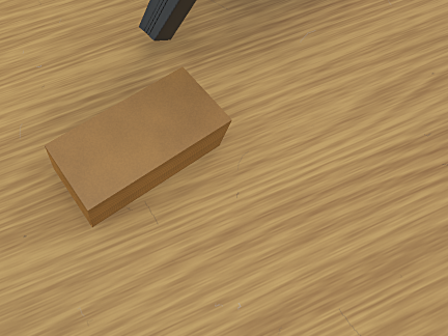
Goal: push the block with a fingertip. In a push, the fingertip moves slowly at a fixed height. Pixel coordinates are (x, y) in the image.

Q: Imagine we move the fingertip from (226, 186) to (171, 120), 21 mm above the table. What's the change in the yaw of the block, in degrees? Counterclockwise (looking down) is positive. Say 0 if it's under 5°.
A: 29
